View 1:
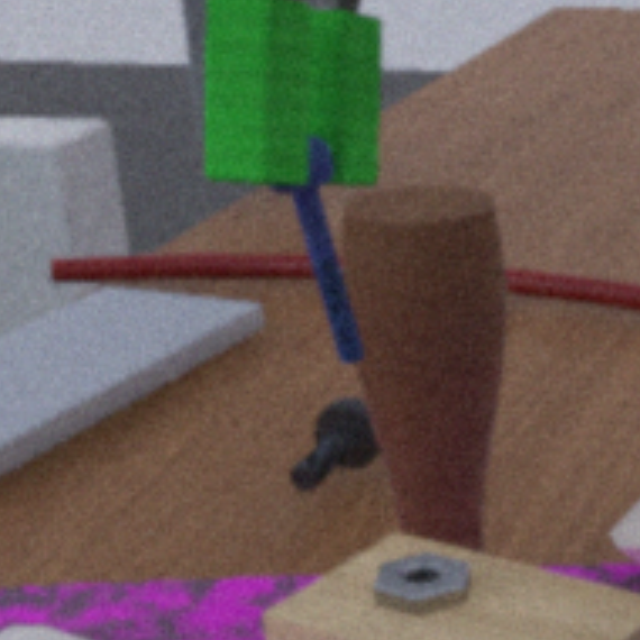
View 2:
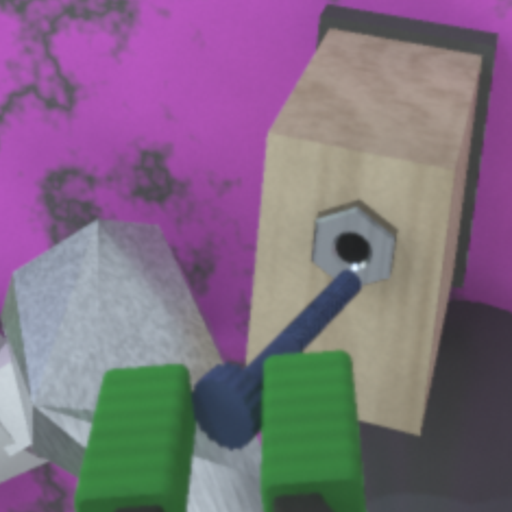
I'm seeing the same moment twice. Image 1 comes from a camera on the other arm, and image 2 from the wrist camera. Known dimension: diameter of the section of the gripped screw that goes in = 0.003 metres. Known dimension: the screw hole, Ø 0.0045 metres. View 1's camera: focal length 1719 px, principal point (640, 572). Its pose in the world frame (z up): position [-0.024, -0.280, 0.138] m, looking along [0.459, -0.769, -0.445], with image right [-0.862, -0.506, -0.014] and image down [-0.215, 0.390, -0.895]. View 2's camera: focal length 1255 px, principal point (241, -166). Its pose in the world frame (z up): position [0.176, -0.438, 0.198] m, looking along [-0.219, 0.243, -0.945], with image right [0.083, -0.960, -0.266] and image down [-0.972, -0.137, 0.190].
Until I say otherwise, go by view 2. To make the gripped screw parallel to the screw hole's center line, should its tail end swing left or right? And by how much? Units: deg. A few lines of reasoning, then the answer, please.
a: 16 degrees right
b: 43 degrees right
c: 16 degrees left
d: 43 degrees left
Tip at (350, 281)
20 mm back along its center line: (254, 380)
If it were straight, that would be at (312, 391)
The difference has a component of 58.7 px left
At about 10.56 px/mm, that's 58.7 / 10.56 = 5.6 mm
Its tail end leans asin(5.6 / 20) = 16° that way, so its tip points right
Answer: a
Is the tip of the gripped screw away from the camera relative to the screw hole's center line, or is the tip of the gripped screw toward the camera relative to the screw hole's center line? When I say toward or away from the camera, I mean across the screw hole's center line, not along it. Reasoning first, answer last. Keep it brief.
View 2: tip at (350, 281), screw hole at (351, 250)
View 1: tip at (352, 356), screw hole at (421, 572)
Let g be the gap along the axis, d the offset away from view 2's camera, and s the offset to the right in view 2
s ≈ 1.1 mm
In view 2 it looks 3.0 mm out along the axis: 0.52 g + 0.86 d - 0.01 s = 3.0
In view 1 it looks 25.0 mm out along the axis: 0.9 g - 0.34 d + 0.28 s = 25.0
Solving: g = 23.4 mm, d = -10.7 mm
Answer: Toward
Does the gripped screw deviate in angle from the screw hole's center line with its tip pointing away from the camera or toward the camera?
Toward
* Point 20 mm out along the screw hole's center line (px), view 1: (409, 410)
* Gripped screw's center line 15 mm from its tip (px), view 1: (319, 243)
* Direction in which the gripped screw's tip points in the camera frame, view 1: [0.12, 0.73, 0.67]
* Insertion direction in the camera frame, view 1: [0.01, 0.90, 0.44]
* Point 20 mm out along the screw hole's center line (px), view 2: (320, 337)
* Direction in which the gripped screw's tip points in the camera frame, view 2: [0.54, -0.19, 0.82]
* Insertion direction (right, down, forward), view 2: [0.27, -0.19, 0.95]
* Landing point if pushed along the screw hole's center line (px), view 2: (384, 184)
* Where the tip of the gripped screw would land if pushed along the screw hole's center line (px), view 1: (369, 544)
